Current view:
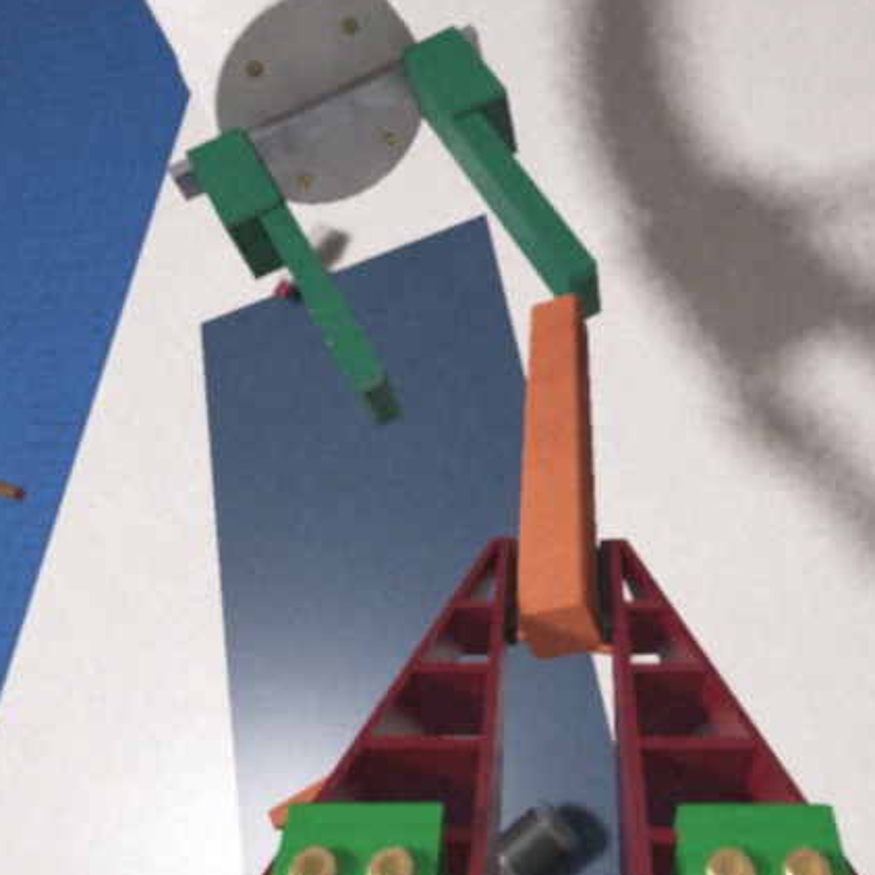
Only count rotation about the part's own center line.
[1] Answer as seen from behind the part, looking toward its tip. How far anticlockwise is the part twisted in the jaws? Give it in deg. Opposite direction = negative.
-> 17
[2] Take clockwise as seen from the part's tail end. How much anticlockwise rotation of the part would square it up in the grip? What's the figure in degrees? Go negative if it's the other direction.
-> -17
